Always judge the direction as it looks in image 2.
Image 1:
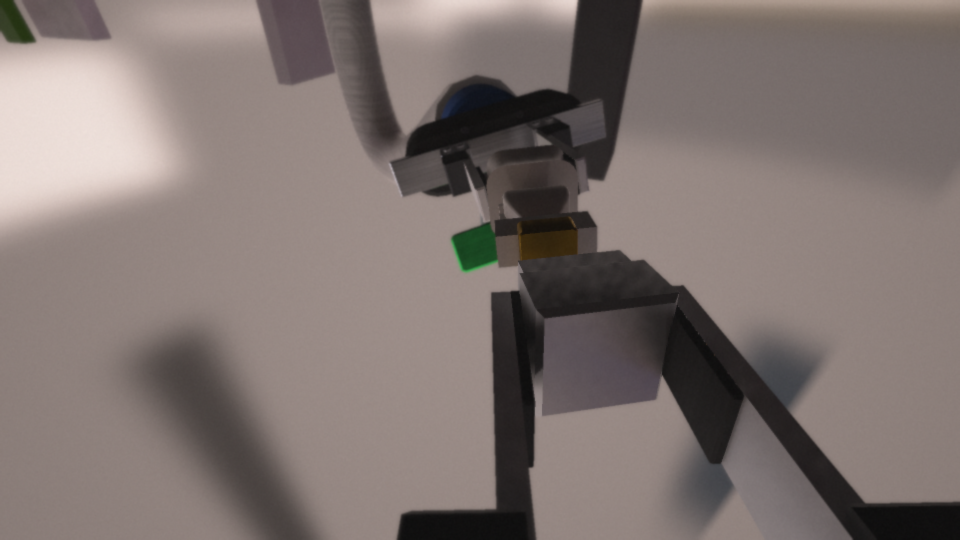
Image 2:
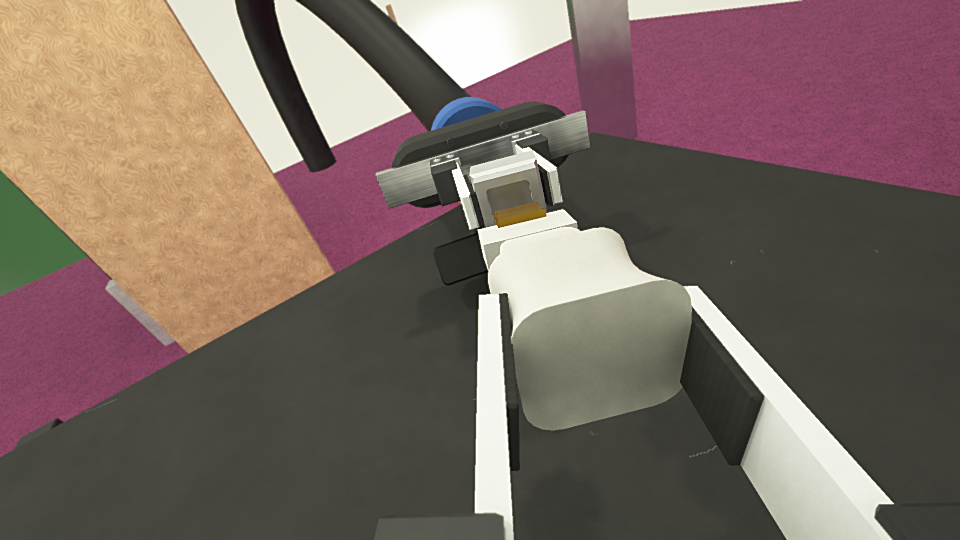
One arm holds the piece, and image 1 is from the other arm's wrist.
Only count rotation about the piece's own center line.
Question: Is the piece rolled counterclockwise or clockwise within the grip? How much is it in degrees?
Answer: Counterclockwise, 8°

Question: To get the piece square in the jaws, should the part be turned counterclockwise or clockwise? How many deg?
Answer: Clockwise, 8°
